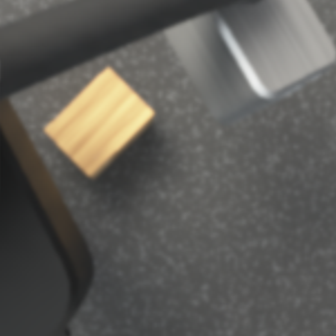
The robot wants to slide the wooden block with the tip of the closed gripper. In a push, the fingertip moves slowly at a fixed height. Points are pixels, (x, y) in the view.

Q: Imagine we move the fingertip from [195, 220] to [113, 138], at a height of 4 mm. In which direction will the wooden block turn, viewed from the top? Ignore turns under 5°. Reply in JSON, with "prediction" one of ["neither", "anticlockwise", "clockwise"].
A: {"prediction": "neither"}
